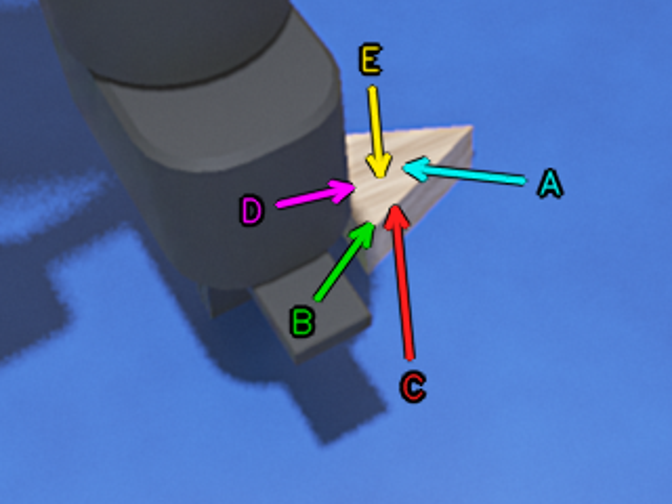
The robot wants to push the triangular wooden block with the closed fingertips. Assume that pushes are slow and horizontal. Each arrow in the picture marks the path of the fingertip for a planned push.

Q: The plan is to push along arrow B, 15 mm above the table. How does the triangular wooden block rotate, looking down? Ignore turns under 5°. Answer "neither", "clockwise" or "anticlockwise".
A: anticlockwise
